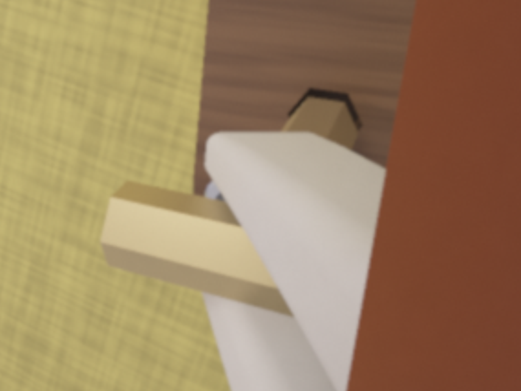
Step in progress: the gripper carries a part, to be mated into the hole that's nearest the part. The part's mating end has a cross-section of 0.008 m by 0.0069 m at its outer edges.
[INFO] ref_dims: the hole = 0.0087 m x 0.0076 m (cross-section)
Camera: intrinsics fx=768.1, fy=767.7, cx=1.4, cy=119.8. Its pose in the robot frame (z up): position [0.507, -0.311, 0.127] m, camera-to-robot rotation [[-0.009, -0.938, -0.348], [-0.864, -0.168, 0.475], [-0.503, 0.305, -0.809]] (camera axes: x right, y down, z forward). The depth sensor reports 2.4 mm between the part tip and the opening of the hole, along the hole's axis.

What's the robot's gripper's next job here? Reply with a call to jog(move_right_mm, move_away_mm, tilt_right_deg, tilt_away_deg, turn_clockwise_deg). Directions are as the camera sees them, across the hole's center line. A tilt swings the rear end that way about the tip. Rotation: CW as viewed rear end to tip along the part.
jog(-0.2, 0.1, 0, 0, 0)

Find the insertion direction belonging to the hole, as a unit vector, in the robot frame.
[0.00, 0.00, -1.00]

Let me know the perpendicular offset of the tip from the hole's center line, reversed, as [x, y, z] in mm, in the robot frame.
[0.0, 0.2, 0.0]

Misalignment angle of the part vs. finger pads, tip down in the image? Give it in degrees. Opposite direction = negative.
0

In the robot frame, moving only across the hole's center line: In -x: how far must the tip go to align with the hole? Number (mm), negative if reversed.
0.0

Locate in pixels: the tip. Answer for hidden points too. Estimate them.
(322, 125)

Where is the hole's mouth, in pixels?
(324, 119)

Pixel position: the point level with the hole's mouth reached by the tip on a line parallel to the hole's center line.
(326, 119)
